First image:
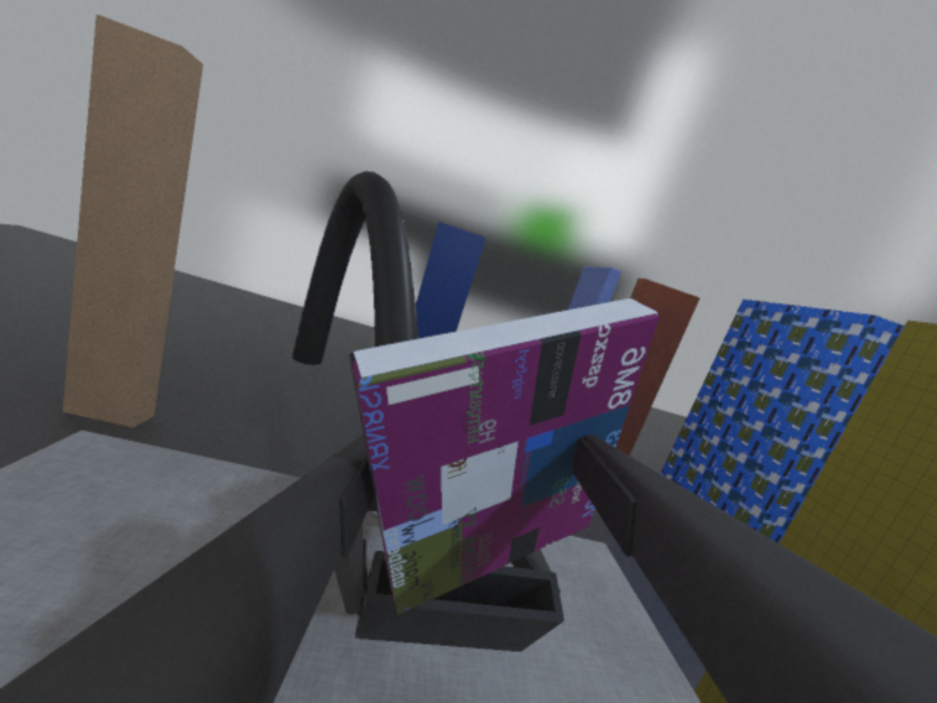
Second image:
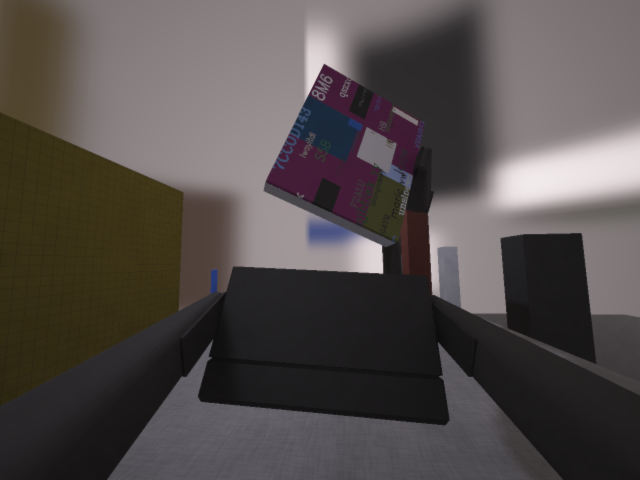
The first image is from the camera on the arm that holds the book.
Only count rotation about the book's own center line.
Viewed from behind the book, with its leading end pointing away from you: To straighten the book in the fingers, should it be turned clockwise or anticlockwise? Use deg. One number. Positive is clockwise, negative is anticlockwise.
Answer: 23
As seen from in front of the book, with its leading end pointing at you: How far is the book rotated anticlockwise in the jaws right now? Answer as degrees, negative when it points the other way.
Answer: -23
